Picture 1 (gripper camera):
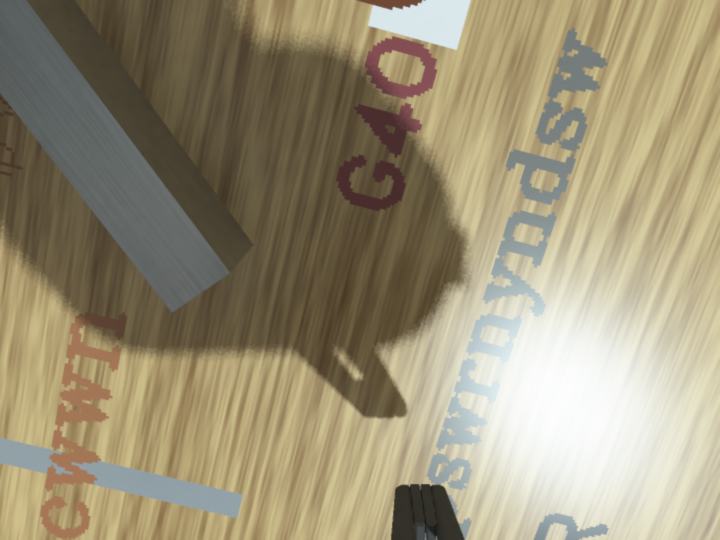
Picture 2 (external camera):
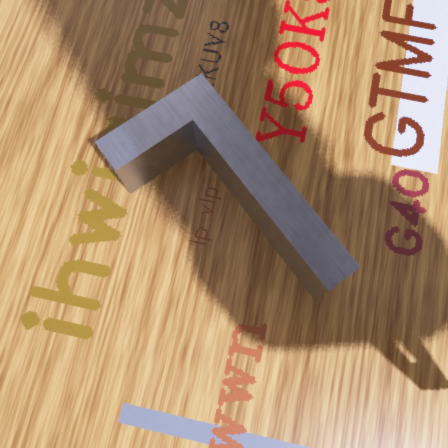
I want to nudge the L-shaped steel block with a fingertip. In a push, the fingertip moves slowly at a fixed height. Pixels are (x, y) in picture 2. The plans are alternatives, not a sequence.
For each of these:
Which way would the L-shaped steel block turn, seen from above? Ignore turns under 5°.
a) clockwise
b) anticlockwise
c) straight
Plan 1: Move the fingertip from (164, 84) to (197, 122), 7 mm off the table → c
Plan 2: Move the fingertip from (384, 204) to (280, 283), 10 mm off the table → a
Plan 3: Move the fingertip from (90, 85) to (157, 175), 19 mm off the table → b
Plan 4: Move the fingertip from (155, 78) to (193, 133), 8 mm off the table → c
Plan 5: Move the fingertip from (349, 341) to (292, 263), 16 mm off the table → c
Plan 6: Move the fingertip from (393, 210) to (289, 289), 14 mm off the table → a
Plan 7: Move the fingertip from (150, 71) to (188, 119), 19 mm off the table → c
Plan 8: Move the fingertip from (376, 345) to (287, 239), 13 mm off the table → c
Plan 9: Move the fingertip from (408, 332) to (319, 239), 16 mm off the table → c
